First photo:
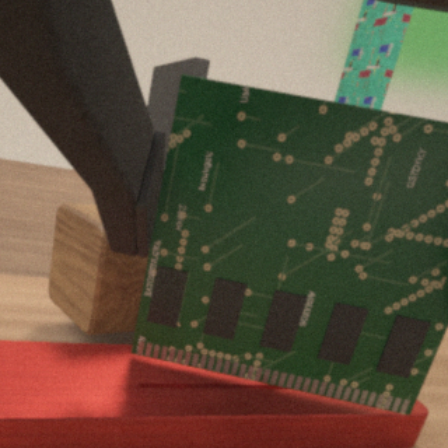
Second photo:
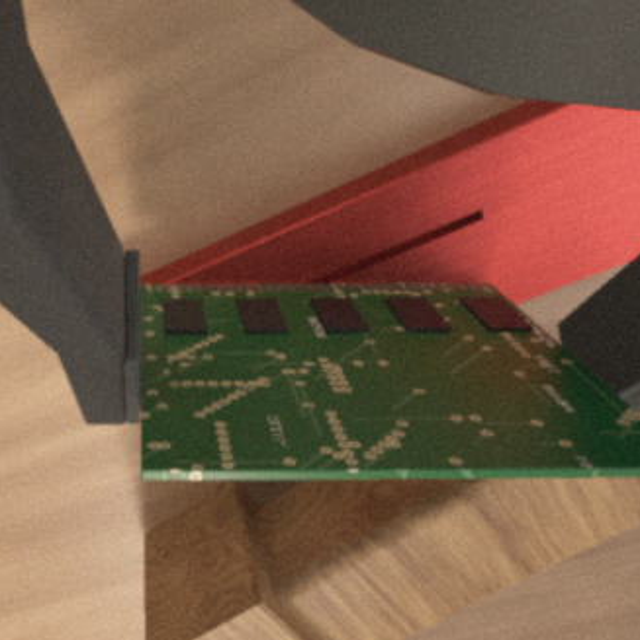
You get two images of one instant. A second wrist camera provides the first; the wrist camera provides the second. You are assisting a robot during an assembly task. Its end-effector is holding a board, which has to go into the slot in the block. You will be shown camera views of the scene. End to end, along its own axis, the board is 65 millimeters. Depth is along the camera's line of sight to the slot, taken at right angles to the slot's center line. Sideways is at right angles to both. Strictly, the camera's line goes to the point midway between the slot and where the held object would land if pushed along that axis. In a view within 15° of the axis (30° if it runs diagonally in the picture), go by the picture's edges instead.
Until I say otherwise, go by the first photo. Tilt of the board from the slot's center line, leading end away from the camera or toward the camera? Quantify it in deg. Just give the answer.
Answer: 0°
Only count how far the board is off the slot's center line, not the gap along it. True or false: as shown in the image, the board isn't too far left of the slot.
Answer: False
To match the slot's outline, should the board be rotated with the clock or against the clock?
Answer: against
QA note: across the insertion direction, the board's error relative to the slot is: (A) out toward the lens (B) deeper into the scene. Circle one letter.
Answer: A
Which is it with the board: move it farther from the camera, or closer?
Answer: Move it farther from the camera, 1 mm.
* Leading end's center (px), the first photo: [267, 382]
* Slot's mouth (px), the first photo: [271, 386]
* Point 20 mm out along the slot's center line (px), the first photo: [293, 314]
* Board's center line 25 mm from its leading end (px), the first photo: [295, 289]
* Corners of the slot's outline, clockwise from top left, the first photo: [141, 383], [377, 385], [383, 389], [143, 387]
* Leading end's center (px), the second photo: [313, 287]
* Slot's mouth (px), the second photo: [304, 289]
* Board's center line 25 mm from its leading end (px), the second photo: [342, 340]
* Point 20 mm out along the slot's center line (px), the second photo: [325, 329]
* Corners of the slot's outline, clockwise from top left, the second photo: [147, 350], [477, 210], [479, 221], [151, 358]
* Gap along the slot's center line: 1 mm
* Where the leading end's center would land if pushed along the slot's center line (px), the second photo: [312, 285]
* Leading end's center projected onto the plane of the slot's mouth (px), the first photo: [266, 386]
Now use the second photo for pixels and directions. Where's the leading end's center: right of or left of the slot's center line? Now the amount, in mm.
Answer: 2 mm right
